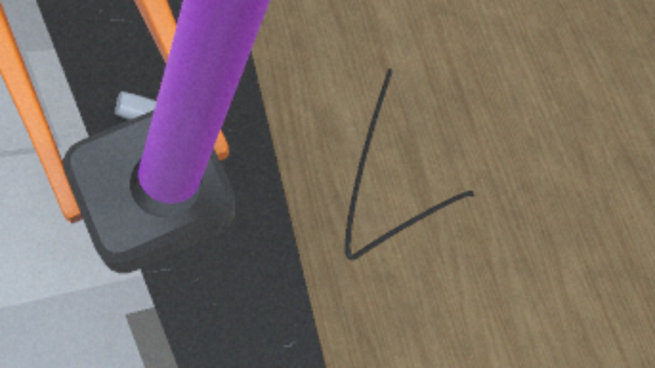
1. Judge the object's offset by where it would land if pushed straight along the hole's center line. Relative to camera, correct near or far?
Far
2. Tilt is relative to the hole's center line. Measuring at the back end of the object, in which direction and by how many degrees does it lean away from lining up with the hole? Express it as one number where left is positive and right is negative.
-14°
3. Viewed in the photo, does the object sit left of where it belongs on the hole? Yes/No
No
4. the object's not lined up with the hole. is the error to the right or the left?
to the right
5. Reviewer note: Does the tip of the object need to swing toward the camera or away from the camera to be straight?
The tip needs to swing 8° away from the camera.
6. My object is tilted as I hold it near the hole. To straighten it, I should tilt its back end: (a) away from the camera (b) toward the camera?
b
